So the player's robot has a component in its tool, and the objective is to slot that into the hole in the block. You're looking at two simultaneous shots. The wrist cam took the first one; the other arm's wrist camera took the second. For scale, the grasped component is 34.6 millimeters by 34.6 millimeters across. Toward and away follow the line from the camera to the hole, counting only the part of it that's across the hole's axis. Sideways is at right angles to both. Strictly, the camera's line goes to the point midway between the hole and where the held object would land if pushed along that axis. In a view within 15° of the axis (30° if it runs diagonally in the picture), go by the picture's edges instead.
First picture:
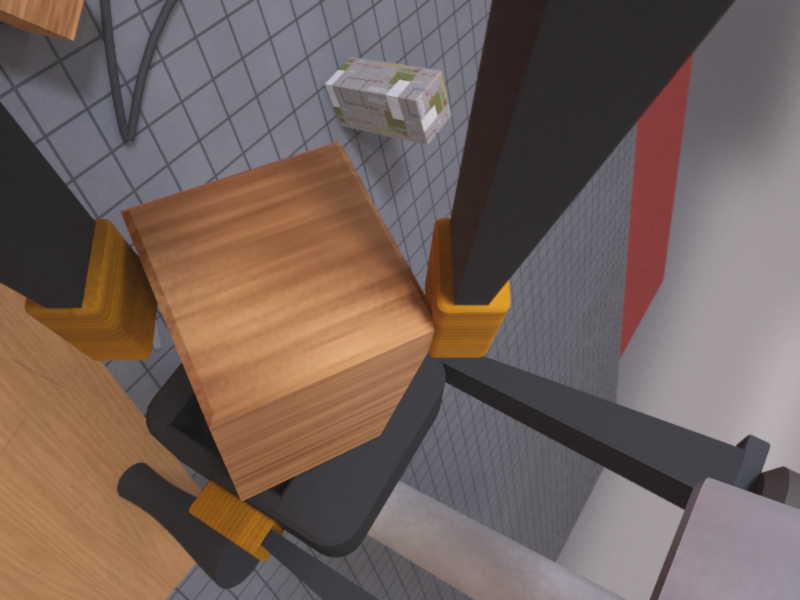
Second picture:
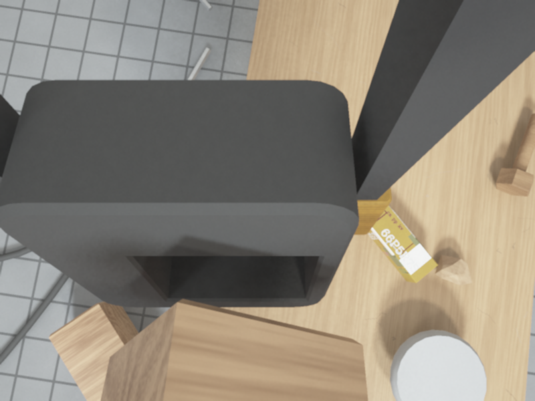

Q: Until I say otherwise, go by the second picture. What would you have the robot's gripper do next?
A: Swing the component's back end 9° away from the viewer, pivoting on its tip. Twist it 32° anticlockwise, as seen from its back end. Move the component 8.8 mm away from the viewer. Then push it straight in.
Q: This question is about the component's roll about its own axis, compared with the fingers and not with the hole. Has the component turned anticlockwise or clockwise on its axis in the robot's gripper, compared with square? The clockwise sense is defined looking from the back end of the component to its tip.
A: anticlockwise
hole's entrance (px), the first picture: x=264, y=401
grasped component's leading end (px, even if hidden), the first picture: x=283, y=402
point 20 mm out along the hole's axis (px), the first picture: x=250, y=373
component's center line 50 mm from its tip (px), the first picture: x=282, y=324
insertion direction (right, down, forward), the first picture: [-0.01, 0.46, 0.89]
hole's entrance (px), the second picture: x=231, y=282
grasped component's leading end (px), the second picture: x=229, y=344
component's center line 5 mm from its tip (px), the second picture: x=227, y=372
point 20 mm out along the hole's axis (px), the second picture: x=228, y=381
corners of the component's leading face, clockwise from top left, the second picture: x=118, y=350, x=182, y=298, x=352, y=338, x=259, y=374
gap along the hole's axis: 14.2 mm
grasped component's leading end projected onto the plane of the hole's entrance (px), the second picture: x=231, y=271
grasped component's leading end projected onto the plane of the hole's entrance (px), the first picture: x=290, y=420
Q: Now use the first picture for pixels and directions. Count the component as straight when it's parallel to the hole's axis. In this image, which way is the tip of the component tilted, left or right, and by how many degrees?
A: Left, 6 degrees
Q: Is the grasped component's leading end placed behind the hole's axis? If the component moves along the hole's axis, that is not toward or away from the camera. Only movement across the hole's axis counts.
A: no
